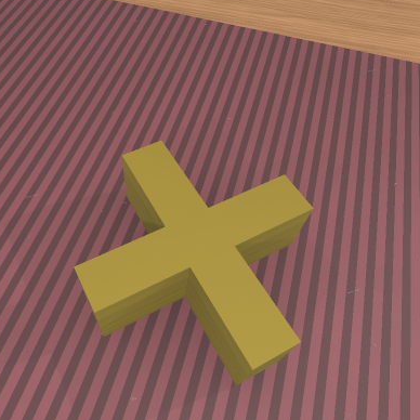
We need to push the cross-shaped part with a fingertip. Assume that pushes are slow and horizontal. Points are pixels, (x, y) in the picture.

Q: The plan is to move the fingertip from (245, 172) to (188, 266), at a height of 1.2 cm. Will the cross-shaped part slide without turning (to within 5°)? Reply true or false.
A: true
